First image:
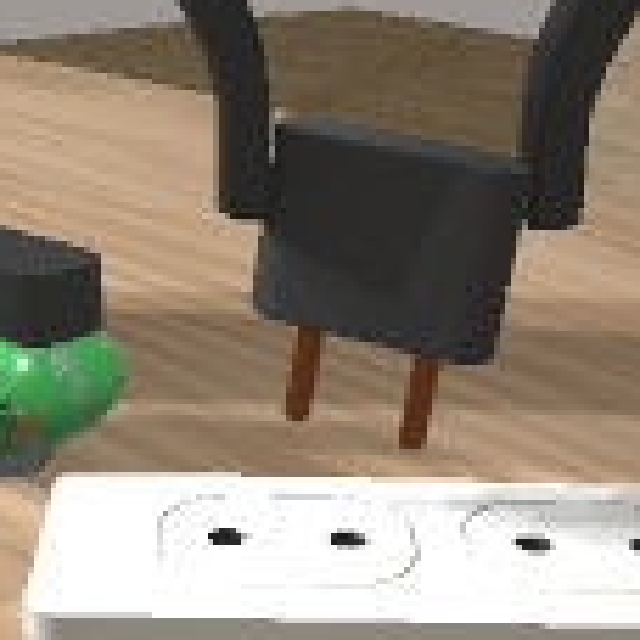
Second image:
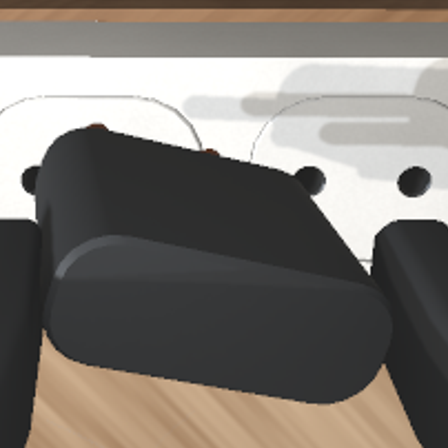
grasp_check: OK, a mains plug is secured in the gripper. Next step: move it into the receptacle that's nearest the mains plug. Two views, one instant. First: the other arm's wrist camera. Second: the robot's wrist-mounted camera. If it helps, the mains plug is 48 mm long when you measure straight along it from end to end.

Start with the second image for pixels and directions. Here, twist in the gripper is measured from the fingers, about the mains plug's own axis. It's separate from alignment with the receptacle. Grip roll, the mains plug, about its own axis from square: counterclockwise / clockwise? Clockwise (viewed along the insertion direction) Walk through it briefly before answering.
Across its leading end, its midline runs from x=83, y=131 to x=219, y=162
Square in the fingers, that would run from x=80, y=150 to x=223, y=143
So it's rolled about 16° clockwise
So: Clockwise
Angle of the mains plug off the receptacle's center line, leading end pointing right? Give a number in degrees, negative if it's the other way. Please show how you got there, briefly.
Leading end at x=152, y=147
30 mm back along its center line: x=191, y=242
If it were straight, that would be at x=161, y=244
The difference has a component of 30.1 px right
At about 7.92 px/mm, that's 30.1 / 7.92 = 3.8 mm
Its tail end leans asin(3.8 / 30) = 7° that way, so its leading end points left
So: -7
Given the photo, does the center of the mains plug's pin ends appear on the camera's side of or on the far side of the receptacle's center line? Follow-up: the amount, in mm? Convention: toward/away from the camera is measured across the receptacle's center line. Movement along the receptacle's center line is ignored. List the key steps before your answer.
The second image: leading end at x=152, y=147, receptacle at x=90, y=180
The first image: leading end at x=352, y=431, receptacle at x=287, y=537
Let g be the gap along the axis, d the offset away from the second image's camera, and s the offset to the right in the second image
s ≈ 10.5 mm
In the second image it looks -6.0 mm out along the axis: 0.44 g + 0.89 d - 0.07 s = -6.0
In the first image it looks 17.4 mm out along the axis: 0.9 g - 0.44 d + 0.02 s = 17.4
Solving: g = 13.1 mm, d = -12.4 mm
So: Camera's side, 12.4 mm
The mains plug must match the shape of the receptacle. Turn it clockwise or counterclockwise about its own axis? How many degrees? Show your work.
Across its leading end, its midline runs from x=83, y=131 to x=219, y=162
Matched to the receptacle, that would run from x=80, y=150 to x=223, y=143
So it's rolled about 16° clockwise
So: Counterclockwise, 16 degrees
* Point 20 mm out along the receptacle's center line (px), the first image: x=291, y=418
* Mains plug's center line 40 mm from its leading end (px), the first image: x=396, y=190
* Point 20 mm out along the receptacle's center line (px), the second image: x=86, y=237
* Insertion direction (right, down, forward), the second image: [0.01, -0.29, 0.96]
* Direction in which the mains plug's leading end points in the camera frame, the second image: [-0.12, -0.28, 0.95]
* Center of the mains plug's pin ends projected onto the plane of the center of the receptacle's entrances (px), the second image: x=149, y=116
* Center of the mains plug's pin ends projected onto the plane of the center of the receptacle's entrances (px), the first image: x=348, y=505
